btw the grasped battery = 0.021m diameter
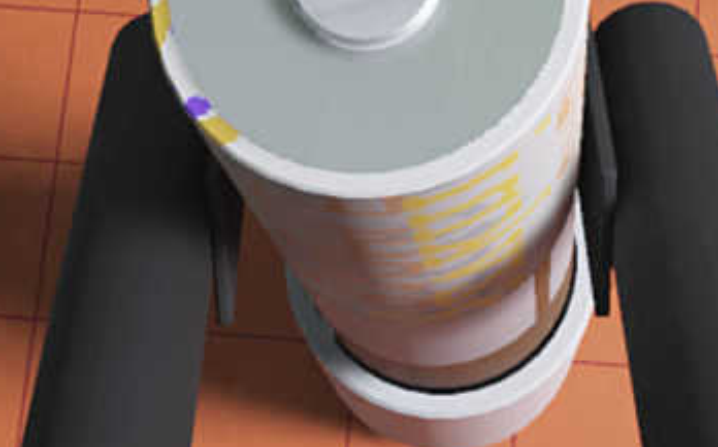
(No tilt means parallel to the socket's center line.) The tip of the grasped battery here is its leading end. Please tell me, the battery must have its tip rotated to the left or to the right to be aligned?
To the left.
